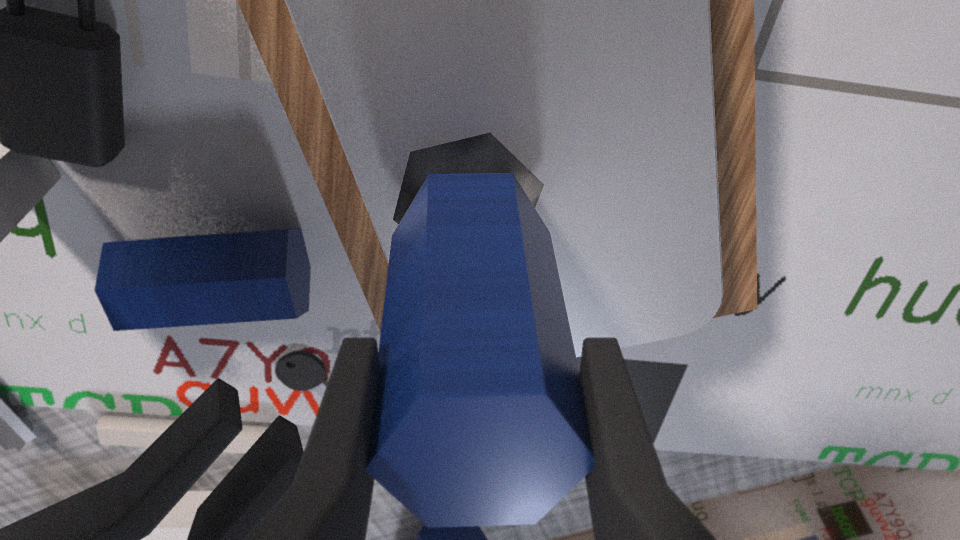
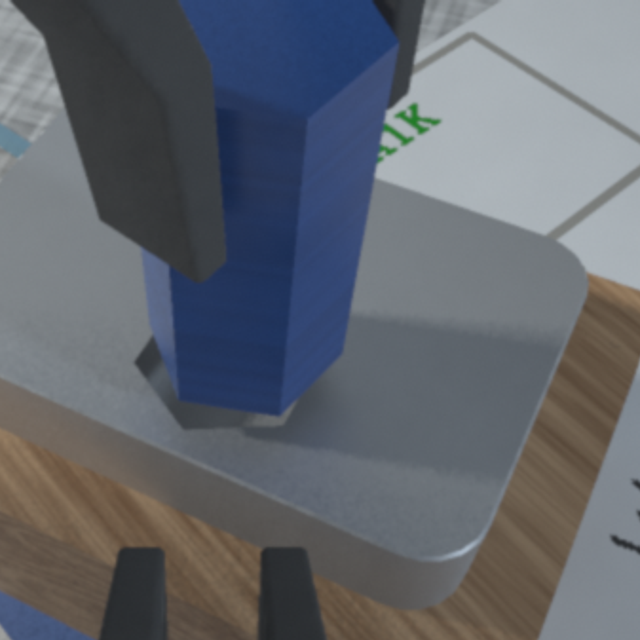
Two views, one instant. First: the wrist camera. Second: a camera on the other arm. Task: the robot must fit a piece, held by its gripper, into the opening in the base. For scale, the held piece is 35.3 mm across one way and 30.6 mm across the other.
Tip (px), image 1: (471, 233)
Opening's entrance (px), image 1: (467, 202)
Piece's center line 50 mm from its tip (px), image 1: (478, 401)
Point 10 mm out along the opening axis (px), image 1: (468, 225)
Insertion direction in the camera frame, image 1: [-0.04, -0.58, 0.81]
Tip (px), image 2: (244, 338)
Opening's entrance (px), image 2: (228, 358)
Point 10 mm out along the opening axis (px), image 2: (228, 324)
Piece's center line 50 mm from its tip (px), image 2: (251, 113)
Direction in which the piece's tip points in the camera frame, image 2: [0.01, 0.50, 0.87]
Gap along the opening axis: 8.2 mm
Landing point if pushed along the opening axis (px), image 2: (244, 365)
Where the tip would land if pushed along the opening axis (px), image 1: (470, 214)

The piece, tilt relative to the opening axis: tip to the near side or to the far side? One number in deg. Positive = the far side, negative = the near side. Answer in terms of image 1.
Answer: -1.0

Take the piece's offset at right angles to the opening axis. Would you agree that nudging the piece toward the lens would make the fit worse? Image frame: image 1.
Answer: No

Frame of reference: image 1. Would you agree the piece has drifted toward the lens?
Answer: No

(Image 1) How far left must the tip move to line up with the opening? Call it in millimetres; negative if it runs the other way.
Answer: 0.5

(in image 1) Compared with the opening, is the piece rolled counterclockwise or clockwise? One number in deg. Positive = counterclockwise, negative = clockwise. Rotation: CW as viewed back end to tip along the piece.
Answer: -13.6

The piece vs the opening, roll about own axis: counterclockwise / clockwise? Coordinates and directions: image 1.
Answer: Clockwise

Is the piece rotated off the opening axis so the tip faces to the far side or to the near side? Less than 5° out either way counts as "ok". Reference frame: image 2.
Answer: ok

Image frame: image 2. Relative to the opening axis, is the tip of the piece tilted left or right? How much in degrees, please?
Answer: Left, 0.6°
